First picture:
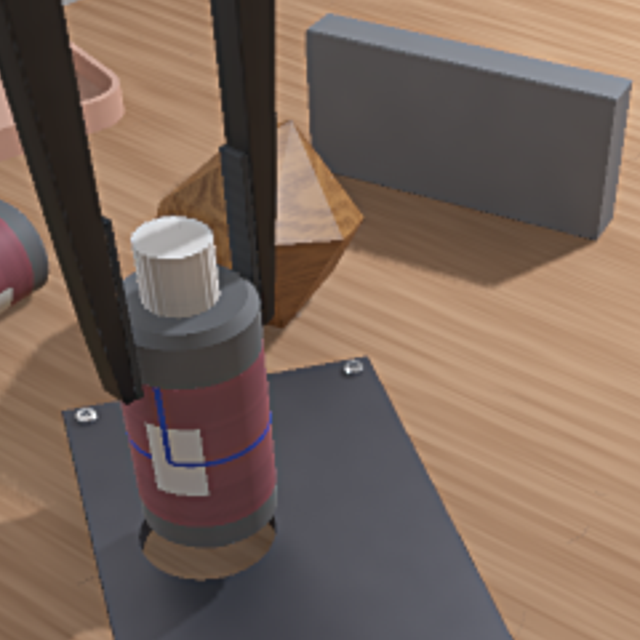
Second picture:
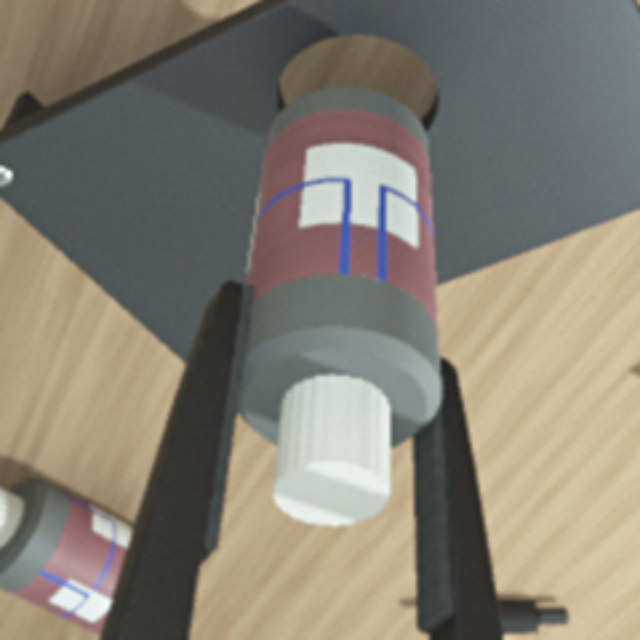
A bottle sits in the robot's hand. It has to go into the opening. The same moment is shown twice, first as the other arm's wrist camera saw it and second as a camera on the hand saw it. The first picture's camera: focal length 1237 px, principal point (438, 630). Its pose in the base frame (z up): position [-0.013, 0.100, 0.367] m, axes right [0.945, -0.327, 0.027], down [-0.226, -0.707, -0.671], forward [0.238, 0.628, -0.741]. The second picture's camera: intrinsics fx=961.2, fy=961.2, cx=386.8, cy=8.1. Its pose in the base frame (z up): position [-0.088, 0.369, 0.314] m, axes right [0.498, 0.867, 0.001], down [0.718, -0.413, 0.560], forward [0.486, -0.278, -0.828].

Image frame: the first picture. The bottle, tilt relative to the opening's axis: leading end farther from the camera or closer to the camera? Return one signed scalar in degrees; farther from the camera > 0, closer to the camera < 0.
0
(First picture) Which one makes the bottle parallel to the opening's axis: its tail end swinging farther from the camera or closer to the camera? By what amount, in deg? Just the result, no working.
0 degrees
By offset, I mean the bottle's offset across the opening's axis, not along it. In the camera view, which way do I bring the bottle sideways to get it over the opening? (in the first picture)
To the left
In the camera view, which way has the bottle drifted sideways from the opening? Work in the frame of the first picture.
To the right
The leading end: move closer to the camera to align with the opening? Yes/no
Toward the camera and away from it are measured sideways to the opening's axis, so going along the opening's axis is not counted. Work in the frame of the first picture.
no
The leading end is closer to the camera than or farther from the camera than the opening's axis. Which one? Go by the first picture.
closer
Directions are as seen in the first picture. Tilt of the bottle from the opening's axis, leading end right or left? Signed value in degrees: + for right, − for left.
0
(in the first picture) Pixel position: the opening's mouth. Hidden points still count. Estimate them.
(208, 531)
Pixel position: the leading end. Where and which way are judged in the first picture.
(211, 508)
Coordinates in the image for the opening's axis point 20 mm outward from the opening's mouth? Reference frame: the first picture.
(197, 462)
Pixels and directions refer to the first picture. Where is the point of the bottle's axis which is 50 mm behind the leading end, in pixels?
(182, 310)
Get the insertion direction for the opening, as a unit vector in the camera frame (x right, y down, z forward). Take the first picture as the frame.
[-0.03, 0.67, 0.74]
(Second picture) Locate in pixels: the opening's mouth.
(358, 101)
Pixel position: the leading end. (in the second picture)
(348, 142)
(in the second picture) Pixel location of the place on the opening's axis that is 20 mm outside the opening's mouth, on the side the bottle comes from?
(355, 176)
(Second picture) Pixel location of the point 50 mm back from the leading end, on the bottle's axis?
(336, 386)
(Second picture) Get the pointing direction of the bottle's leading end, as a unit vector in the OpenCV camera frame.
[0.00, -0.56, 0.83]
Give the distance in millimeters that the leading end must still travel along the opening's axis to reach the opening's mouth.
8.8 mm
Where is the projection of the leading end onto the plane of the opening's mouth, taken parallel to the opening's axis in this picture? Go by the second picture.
(349, 110)
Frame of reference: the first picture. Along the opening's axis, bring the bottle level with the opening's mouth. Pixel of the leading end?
(215, 537)
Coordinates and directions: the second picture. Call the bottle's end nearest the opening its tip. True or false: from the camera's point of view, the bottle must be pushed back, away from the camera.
False
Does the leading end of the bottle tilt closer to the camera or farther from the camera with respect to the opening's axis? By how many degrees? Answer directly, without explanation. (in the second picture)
0 degrees
